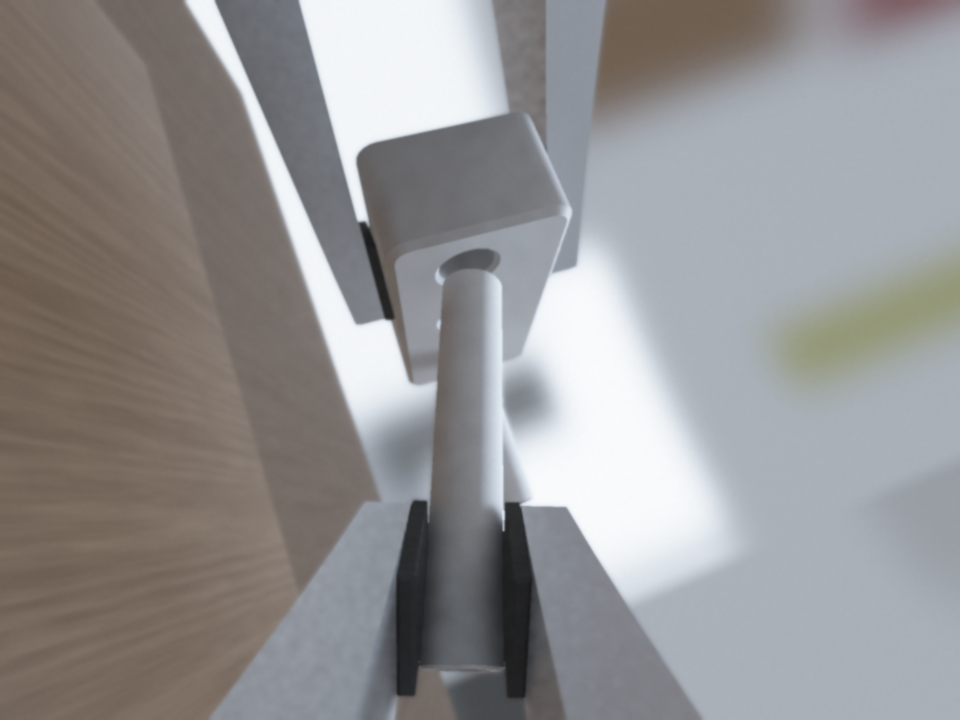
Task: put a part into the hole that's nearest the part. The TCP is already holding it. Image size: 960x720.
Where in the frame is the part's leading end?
[472, 288]

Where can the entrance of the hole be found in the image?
[468, 268]

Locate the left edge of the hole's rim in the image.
[440, 278]

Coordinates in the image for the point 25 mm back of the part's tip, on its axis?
[468, 405]

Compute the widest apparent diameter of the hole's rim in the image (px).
59

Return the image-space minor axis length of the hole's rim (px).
28

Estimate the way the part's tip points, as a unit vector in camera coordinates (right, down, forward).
[0.01, -0.85, 0.52]

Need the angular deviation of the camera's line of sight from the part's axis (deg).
52

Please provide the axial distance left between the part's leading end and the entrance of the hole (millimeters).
4.9

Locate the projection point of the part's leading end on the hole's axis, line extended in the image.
[475, 289]

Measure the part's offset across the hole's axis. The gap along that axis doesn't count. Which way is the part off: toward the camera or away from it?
Toward the camera, 1.4 mm.

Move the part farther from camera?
Yes

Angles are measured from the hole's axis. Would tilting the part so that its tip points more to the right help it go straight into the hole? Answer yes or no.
no

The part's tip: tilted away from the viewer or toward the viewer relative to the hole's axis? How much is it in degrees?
15° away

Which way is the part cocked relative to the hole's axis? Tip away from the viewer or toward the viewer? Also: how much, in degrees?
15° away

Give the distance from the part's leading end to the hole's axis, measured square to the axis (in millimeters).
1.5
